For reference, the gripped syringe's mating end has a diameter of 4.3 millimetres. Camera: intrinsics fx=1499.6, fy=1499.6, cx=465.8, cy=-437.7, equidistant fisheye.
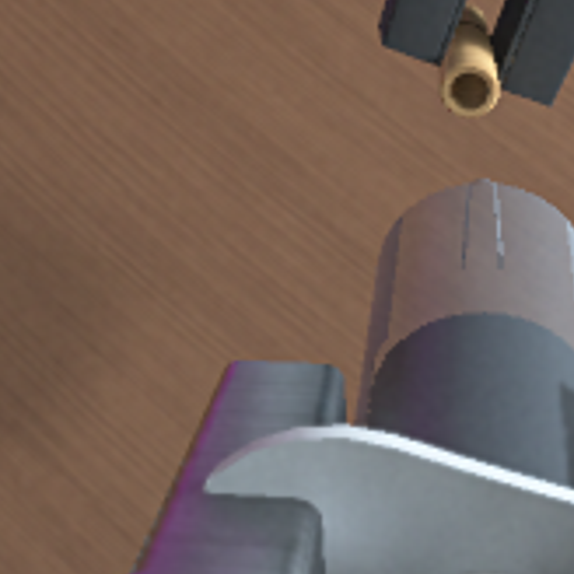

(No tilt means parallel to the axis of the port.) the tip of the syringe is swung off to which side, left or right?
right
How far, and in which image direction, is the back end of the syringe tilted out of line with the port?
2.9° to the left
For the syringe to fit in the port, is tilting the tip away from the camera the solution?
Yes
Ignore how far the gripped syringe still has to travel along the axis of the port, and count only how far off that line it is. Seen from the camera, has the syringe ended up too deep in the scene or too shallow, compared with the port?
Too deep
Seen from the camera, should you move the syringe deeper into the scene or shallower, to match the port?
Shallower
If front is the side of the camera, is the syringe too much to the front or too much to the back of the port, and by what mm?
Too much to the back, 7.1 mm.
